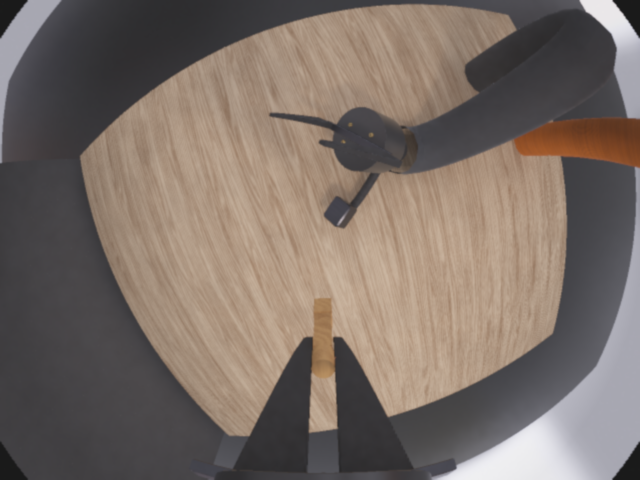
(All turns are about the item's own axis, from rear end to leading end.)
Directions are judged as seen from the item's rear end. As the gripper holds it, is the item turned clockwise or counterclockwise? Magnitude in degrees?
2 degrees counterclockwise
